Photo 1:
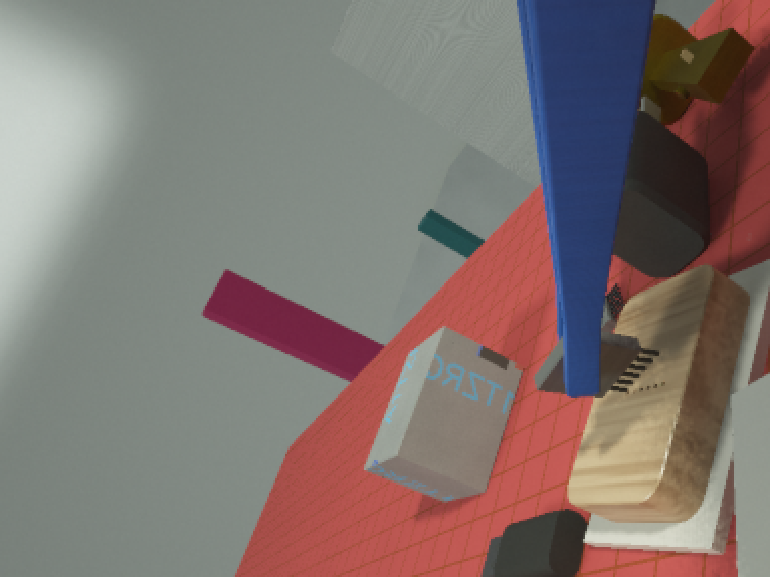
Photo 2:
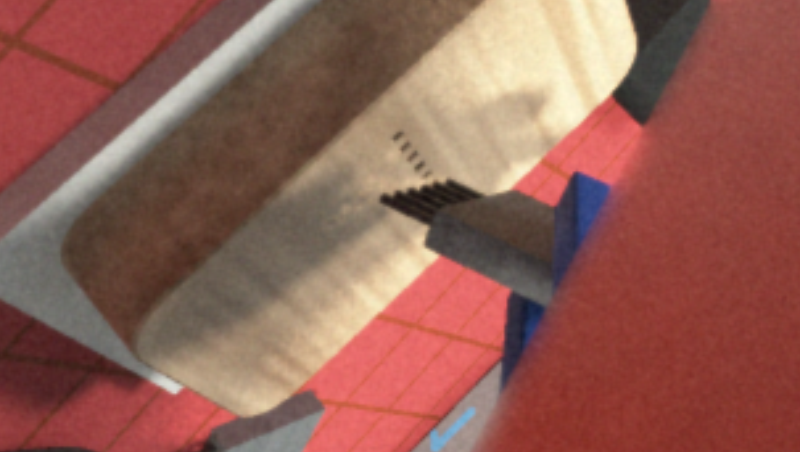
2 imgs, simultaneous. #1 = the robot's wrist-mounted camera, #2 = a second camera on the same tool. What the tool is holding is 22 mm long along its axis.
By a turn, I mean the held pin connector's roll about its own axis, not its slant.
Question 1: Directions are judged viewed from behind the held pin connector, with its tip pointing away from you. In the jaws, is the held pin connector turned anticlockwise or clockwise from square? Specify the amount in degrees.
7° clockwise
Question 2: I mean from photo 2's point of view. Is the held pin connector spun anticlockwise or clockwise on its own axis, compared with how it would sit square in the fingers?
Clockwise
